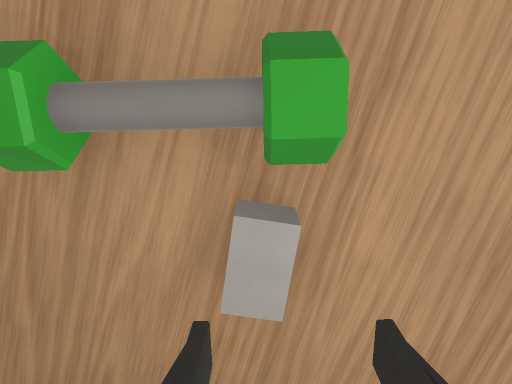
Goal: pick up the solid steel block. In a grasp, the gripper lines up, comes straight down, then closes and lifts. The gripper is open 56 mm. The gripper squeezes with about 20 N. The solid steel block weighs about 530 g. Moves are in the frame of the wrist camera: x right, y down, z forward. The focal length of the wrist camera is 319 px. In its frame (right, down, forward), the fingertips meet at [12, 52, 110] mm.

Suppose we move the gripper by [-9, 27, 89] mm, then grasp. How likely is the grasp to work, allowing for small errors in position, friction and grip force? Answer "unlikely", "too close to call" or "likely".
unlikely

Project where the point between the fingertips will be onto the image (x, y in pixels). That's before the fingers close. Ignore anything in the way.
[261, 318]

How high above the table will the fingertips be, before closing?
18 mm

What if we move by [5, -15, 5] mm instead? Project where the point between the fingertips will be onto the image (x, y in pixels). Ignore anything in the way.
[303, 294]

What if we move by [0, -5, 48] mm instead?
[281, 287]

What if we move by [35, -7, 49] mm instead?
[350, 281]
